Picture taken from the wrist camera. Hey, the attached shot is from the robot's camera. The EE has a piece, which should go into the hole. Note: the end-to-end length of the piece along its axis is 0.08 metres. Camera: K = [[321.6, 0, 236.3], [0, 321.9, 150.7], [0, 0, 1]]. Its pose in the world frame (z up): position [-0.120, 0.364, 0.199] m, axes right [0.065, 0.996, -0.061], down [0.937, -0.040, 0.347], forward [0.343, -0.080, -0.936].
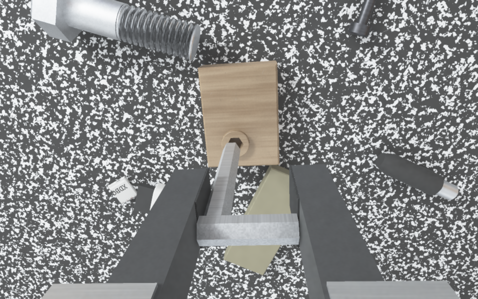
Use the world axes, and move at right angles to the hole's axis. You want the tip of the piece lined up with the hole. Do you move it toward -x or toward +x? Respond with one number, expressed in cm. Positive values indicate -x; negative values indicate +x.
-0.29
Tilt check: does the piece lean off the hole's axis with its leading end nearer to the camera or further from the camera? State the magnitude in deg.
0.0°
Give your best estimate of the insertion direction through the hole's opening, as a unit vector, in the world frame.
[0.00, 0.00, -1.00]
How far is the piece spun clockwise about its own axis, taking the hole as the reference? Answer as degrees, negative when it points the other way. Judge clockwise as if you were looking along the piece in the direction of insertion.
0.0
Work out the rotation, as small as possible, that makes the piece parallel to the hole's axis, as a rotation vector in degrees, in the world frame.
[0, 0, 0]
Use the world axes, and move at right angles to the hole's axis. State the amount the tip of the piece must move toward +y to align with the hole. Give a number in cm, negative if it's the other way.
0.06
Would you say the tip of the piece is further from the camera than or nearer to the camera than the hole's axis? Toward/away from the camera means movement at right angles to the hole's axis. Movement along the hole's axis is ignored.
Nearer
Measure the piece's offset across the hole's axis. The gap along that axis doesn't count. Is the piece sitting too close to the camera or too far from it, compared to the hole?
Too close
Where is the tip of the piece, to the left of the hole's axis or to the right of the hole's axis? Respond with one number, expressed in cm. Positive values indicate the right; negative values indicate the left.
-0.14
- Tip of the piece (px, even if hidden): (231, 149)
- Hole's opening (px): (235, 144)
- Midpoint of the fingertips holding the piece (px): (249, 186)
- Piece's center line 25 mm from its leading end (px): (227, 168)
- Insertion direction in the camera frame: [0.06, -0.35, 0.94]
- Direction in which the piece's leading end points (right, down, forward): [0.06, -0.35, 0.94]
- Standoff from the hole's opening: 1.65 cm
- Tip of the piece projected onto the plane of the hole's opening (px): (233, 139)
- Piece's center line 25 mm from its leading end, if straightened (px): (227, 168)
